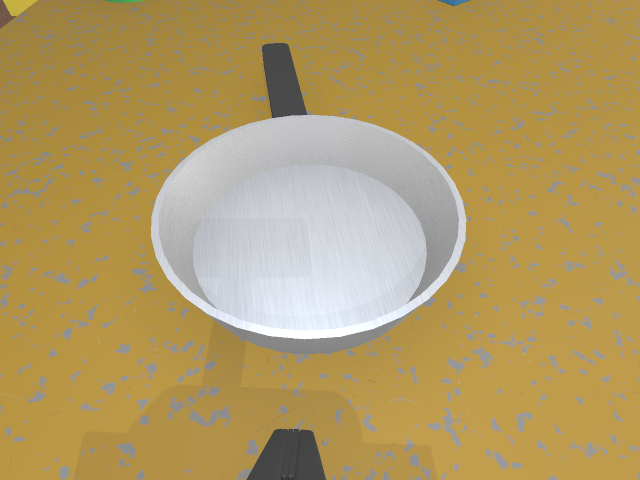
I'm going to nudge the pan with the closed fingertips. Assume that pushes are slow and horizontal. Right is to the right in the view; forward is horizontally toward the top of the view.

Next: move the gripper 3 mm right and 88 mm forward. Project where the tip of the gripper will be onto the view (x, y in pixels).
(306, 249)

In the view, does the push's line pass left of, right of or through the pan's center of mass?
Through it

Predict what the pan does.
It slides along with almost no turn.
